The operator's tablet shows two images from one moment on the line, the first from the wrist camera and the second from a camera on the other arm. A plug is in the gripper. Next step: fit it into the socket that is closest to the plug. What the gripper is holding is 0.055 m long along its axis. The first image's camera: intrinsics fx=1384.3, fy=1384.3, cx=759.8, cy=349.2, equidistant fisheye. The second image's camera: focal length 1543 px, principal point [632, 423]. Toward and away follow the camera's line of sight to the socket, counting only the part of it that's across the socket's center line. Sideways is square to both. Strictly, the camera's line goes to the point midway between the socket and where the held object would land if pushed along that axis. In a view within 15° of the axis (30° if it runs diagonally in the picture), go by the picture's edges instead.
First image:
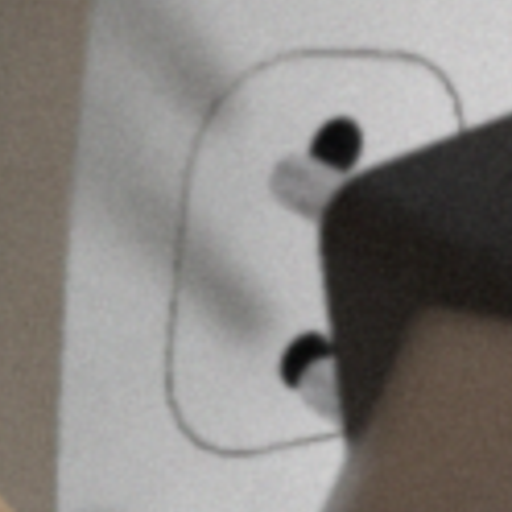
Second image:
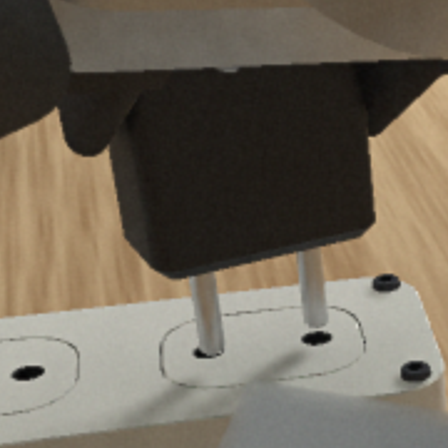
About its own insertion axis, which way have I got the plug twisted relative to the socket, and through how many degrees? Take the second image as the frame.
Counterclockwise, through 17 degrees.
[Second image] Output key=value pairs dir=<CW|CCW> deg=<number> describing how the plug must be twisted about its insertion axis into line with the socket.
dir=CW deg=17
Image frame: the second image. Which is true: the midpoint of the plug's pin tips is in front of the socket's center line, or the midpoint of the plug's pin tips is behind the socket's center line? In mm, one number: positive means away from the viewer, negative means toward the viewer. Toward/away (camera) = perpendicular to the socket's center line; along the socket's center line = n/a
-4.1
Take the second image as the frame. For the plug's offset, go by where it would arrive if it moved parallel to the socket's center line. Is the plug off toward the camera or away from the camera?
toward the camera
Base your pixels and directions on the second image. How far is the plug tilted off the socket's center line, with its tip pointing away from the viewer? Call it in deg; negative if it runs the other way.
0
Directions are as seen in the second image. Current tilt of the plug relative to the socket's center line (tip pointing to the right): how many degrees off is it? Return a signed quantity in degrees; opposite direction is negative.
0
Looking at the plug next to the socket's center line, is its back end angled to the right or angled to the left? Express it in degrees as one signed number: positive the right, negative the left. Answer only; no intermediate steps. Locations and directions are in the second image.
0
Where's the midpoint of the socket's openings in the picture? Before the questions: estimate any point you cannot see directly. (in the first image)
[319, 257]
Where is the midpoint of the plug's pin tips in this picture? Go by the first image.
[302, 283]
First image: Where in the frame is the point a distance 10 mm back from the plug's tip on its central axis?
[375, 330]
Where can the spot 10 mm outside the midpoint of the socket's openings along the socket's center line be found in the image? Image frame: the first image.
[390, 300]
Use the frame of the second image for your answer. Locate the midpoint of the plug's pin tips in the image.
[265, 336]
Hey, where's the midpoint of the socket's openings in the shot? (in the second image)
[263, 344]
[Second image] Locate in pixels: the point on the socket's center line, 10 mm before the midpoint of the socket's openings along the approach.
[256, 294]
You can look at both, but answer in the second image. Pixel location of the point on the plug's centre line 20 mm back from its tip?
[251, 231]
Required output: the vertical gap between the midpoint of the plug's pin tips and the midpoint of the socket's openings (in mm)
3.6 mm
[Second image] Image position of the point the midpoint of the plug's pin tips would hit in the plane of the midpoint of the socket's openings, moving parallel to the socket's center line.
[268, 354]
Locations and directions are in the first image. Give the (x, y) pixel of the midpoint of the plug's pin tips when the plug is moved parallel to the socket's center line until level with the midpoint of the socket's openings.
[278, 268]
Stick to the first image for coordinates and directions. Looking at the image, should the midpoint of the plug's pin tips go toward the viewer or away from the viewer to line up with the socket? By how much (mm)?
Away, 3.2 mm
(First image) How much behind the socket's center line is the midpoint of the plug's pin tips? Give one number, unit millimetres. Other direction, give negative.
-3.2
